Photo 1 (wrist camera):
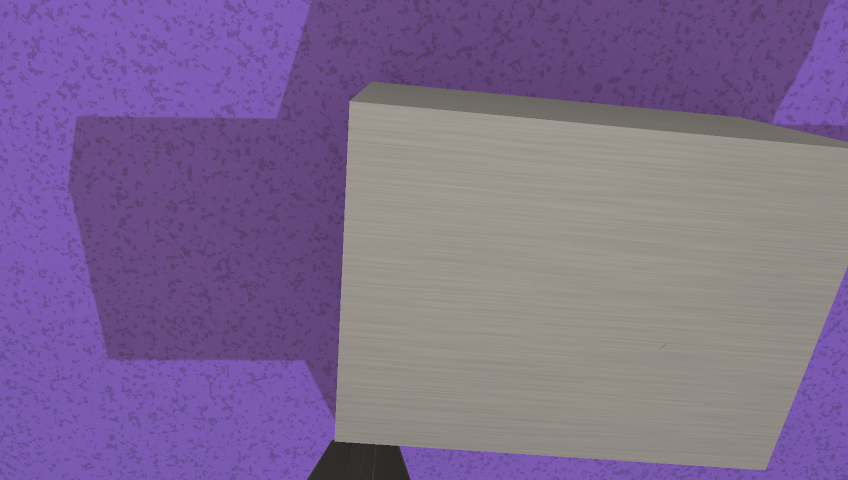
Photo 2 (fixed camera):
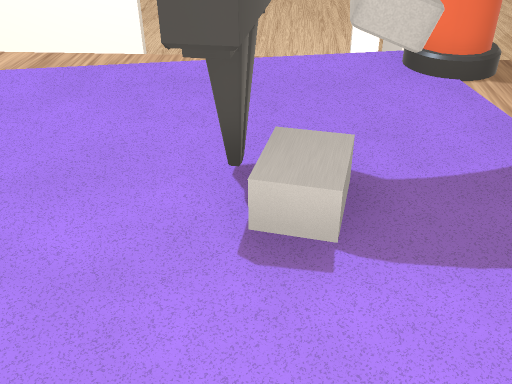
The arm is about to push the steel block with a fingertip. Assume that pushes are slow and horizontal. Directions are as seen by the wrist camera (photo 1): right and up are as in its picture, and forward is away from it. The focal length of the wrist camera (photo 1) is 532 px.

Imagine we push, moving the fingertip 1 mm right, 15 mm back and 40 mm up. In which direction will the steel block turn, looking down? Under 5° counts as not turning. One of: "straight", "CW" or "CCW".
CW
